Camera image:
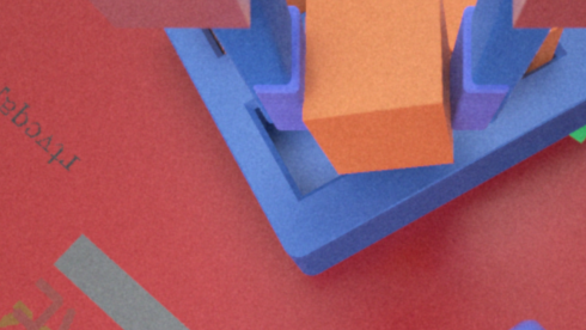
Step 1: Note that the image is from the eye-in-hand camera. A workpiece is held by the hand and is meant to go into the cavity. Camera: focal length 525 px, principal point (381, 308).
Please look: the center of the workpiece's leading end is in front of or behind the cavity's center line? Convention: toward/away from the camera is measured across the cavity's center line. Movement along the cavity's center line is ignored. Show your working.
Leading end at (394, 115), cavity at (324, 122)
Gap along the axis ≈ 12.4 mm
Pushed straight in, it lands at (396, 138)
Its miss has a component of 29.7 px toward the viewer
Scale that way ≈ 3.07 px/mm
Offset = 29.7 / 3.07 = 9.7 mm
=> in front

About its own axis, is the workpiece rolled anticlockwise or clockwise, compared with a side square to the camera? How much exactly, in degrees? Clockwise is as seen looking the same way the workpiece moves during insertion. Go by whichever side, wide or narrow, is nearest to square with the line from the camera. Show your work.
Across its leading end, its midline runs from (339, 122) to (452, 108)
Square to the camera, that would run from (342, 137) to (449, 93)
So it's rolled about 17° clockwise
=> clockwise, 17°

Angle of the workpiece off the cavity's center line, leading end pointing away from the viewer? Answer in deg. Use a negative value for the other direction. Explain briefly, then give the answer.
Leading end at (394, 115)
20 mm back along its center line: (378, 70)
If it were straight, that would be at (392, 69)
The difference has a component of 2.6 px away from the viewer
At about 3.8 px/mm, that's 2.6 / 3.8 = 0.7 mm
Its tail end leans asin(0.7 / 20) = 2° that way, so its leading end points toward the viewer
=> -2

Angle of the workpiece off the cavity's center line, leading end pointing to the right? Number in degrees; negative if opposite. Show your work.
Leading end at (394, 115)
20 mm back along its center line: (378, 70)
If it were straight, that would be at (392, 69)
The difference has a component of 13.3 px to the left
At about 4.26 px/mm, that's 13.3 / 4.26 = 3.1 mm
Its tail end leans asin(3.1 / 20) = 9° that way, so its leading end points to the right
=> +9

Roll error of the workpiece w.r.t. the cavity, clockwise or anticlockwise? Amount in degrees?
clockwise, 29°
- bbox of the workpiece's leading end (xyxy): [338, 57, 453, 174]
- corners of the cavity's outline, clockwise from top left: (251, 105), (346, 55), (399, 139), (301, 193)
